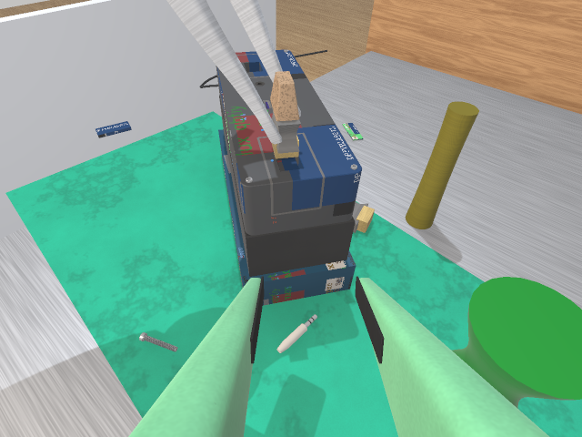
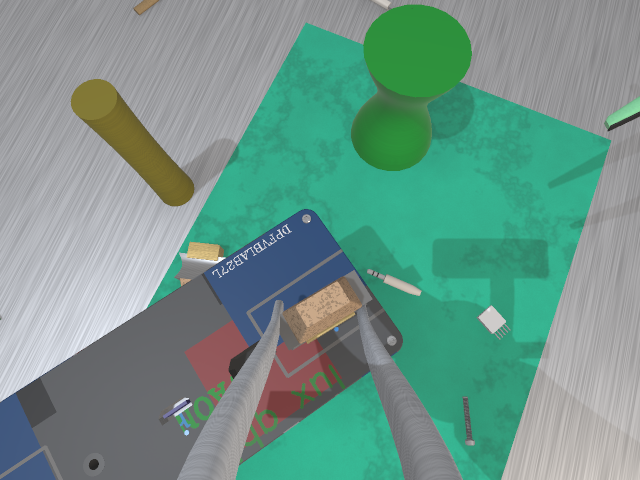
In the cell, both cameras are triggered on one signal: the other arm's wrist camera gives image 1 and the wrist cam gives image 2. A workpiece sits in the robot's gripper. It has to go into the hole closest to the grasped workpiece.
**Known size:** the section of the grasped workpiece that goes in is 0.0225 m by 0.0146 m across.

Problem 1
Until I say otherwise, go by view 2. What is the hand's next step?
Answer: Twist the workpiece 3° anticlockwise, as seen from its top. Shift the workpiece 3.4 mm toward the top of the picture. Then push it straight in.
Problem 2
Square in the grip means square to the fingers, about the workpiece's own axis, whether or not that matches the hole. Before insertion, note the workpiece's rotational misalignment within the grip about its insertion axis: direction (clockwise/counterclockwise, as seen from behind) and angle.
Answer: Counterclockwise, 31°
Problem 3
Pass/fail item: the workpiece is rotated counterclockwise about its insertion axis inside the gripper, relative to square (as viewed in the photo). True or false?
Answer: True
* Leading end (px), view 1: (283, 148)
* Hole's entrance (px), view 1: (288, 159)
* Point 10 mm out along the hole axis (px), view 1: (288, 146)
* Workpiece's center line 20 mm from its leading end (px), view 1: (284, 120)
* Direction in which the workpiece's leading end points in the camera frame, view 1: [-0.02, 0.70, 0.71]
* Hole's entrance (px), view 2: (322, 308)
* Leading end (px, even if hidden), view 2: (322, 315)
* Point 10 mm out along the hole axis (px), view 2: (322, 306)
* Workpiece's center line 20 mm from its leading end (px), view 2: (322, 311)
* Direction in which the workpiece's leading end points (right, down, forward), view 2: [0.00, 0.25, 0.97]
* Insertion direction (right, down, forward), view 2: [0.01, 0.25, 0.97]
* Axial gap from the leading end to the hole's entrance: 7.3 mm
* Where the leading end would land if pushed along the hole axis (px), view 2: (322, 316)
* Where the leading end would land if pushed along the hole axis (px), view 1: (283, 157)
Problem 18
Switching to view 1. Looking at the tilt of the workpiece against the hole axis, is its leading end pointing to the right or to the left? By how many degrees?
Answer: 0°
